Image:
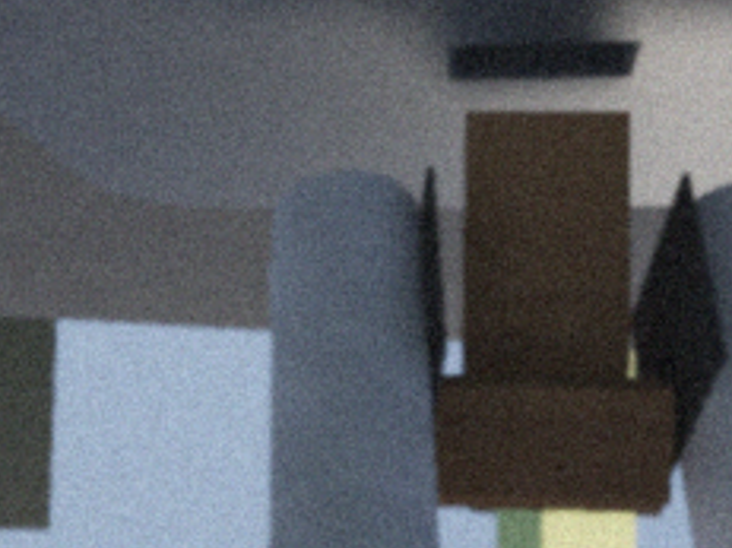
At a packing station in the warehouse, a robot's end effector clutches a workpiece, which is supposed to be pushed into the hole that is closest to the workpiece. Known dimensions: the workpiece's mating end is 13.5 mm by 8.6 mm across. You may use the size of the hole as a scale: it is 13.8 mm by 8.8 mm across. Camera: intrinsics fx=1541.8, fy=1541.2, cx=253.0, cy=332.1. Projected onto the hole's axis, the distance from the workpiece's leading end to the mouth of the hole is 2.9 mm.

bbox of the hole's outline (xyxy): [453, 43, 633, 78]
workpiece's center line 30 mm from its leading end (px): [541, 474]
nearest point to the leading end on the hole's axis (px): [541, 97]
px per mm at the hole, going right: 12.6
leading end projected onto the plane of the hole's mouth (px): [544, 89]
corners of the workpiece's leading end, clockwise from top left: [465, 111], [631, 110], [620, 134], [465, 134]
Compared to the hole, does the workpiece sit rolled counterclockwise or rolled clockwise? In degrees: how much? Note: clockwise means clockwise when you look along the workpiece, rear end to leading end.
clockwise, 1.2°
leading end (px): [544, 123]
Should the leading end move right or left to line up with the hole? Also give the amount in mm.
0 mm
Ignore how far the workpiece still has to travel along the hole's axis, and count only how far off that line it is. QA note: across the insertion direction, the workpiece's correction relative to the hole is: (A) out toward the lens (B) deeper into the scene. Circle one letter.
A
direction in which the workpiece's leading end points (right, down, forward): [0.03, -0.99, 0.10]
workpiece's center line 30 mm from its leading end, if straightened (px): [544, 474]
